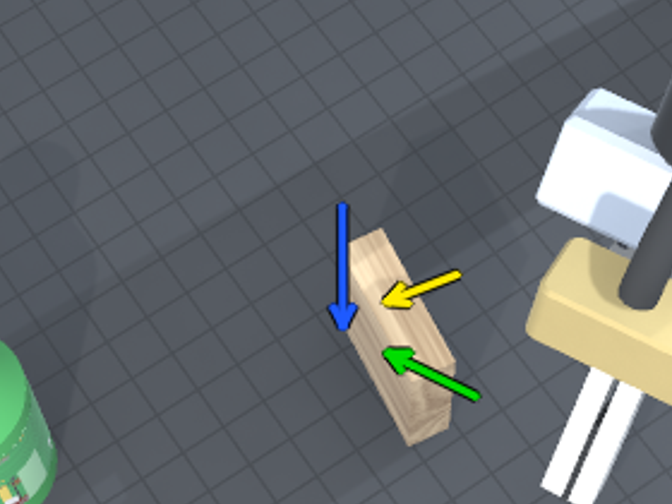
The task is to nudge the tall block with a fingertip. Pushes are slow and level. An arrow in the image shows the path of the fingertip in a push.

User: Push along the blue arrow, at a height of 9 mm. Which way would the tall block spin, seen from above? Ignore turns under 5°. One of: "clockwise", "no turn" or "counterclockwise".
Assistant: counterclockwise
